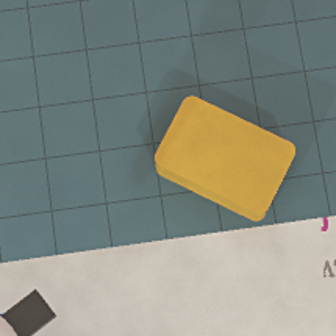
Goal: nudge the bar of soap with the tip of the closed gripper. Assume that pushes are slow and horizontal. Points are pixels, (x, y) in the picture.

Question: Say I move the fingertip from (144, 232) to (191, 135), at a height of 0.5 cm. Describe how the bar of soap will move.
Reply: It slides, and turns clockwise by about 40° (seen from above).
